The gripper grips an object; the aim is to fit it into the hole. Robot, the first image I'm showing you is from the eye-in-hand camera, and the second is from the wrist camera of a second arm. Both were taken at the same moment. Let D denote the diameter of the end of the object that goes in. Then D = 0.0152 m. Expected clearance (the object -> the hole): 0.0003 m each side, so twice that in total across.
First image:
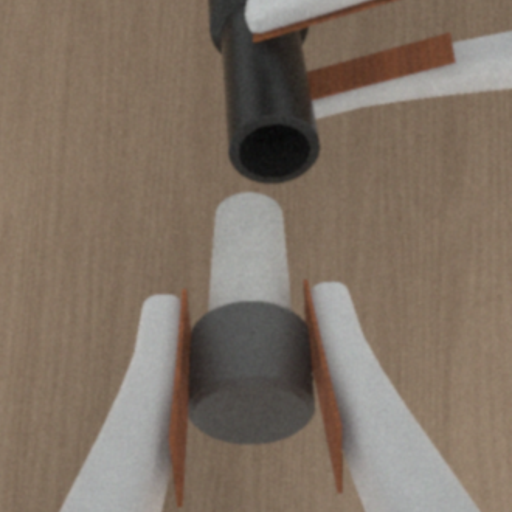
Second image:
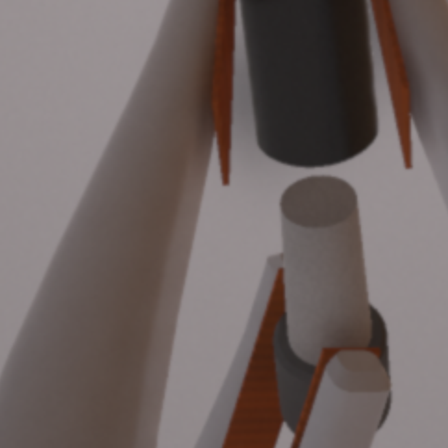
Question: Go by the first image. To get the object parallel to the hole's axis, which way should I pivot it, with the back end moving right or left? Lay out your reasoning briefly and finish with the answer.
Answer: Tip at [249, 216]
30 mm back along its center line: [250, 338]
If it were straight, that would be at [258, 338]
The difference has a component of 8.5 px left
At about 5.61 px/mm, that's 8.5 / 5.61 = 1.5 mm
Its back end leans asin(1.5 / 30) = 3° that way, so its tip points right
So: Right

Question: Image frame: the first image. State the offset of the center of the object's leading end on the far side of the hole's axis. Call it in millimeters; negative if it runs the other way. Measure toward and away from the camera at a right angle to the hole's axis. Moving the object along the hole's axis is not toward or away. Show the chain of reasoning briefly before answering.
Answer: The first image: tip at [249, 216], hole at [274, 151]
The second image: tip at [318, 200], hole at [317, 131]
Let g be the gap along the axis, d the offset away from the first image's camera, and s the offset to the right in the first image
s ≈ -6.7 mm
In the first image it looks 12.4 mm out along the axis: 0.67 g + 0.74 d + 0.02 s = 12.4
In the second image it looks 11.4 mm out along the axis: 0.84 g - 0.15 d + 0.51 s = 11.4
Solving: g = 17.8 mm, d = 0.8 mm
So: 0.8

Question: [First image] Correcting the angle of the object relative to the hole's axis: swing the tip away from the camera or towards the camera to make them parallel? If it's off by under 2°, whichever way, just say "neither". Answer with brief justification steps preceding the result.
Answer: If it were straight, the object would be seen about 46° from end-on
It's seen about 46° from end-on
Its back end leans 46 - 46 = 0°
So: neither
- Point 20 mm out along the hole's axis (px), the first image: [282, 218]
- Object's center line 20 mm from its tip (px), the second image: [326, 292]
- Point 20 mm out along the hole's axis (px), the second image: [328, 236]
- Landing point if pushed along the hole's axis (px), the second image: [308, 110]
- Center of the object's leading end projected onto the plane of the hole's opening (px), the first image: [244, 158]

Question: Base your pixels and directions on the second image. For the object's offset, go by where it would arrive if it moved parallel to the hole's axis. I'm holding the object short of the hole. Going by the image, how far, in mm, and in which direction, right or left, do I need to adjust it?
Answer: 1.1 mm, right

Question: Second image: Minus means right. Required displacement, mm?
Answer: -1.1 mm

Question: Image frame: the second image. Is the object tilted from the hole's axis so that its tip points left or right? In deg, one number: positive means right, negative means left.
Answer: 1

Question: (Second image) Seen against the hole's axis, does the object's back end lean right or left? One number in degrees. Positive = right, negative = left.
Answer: -1
